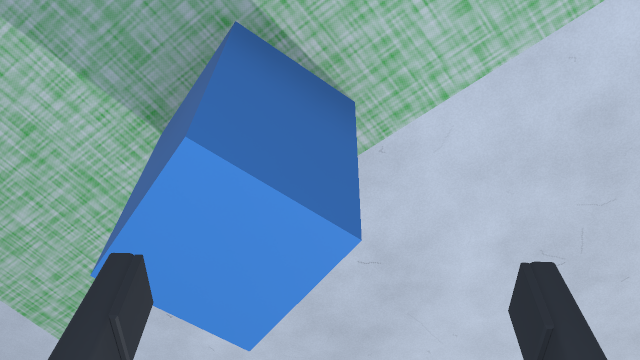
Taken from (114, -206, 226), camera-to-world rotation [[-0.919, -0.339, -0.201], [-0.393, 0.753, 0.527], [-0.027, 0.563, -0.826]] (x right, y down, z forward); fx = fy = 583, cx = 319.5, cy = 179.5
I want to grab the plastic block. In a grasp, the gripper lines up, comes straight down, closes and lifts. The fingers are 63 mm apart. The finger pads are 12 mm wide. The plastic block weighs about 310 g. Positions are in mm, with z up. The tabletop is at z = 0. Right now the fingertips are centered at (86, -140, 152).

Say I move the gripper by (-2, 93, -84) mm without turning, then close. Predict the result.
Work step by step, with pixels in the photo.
Open fingertips: (154, 288) and (320, 291)
Their height above the table: 69 mm
Way in: clear.
The fingers overlap it by 23 mm from their tips.
They meet a corner or a slope.
That's too steep for friction to hold.
Answer: It slips out as the fingers close.
